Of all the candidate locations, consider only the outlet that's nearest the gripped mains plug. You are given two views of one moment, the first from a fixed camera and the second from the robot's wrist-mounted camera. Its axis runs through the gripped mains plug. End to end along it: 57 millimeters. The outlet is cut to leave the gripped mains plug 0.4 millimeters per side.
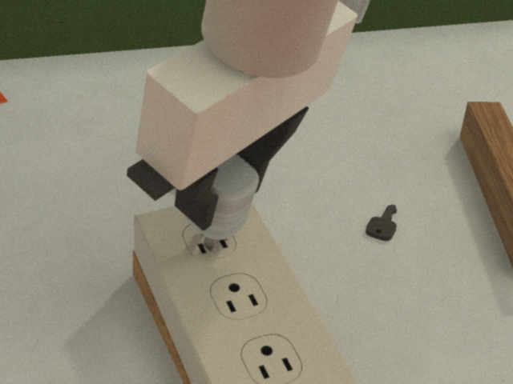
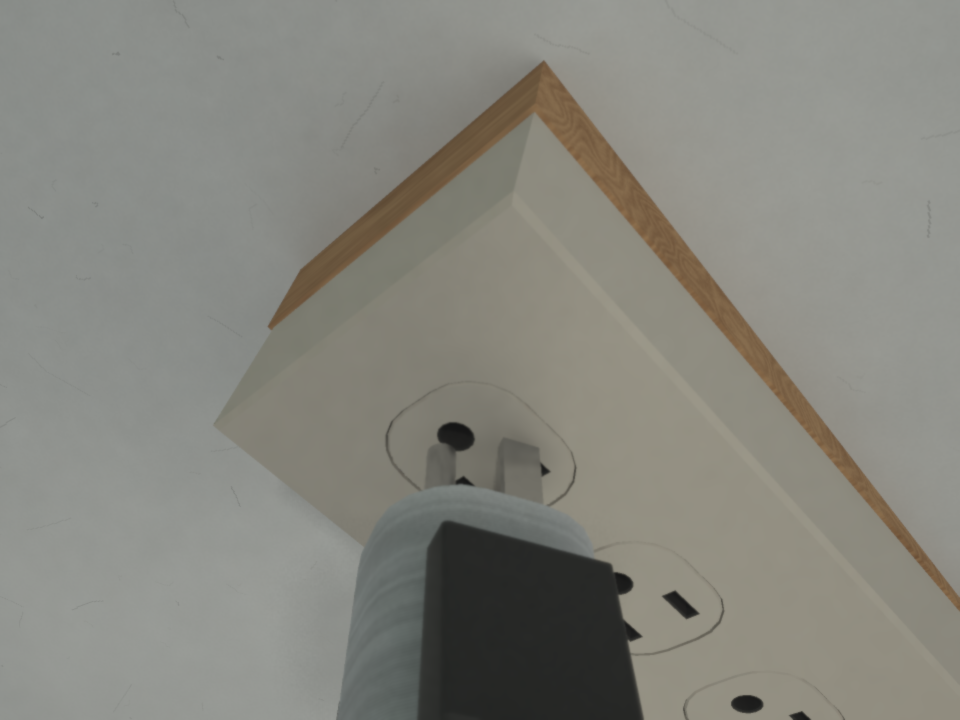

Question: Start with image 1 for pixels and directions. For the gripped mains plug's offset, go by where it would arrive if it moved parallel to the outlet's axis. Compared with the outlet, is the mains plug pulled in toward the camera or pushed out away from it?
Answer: Pushed out
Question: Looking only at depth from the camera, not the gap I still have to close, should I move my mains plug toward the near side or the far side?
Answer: Toward the near side.
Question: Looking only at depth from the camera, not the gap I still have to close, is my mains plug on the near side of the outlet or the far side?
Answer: It's on the far side.
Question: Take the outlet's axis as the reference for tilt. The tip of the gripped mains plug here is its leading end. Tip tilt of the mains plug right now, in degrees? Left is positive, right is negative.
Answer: +7°
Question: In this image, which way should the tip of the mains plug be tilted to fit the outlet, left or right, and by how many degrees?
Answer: Right, 7 degrees
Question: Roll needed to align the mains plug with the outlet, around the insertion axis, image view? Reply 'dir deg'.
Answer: cw 25
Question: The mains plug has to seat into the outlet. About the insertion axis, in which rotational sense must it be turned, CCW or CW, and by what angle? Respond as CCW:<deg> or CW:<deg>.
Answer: CW:25
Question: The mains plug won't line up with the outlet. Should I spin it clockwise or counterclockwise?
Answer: Spin it 25° clockwise.
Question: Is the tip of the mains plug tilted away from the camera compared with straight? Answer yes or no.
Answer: yes
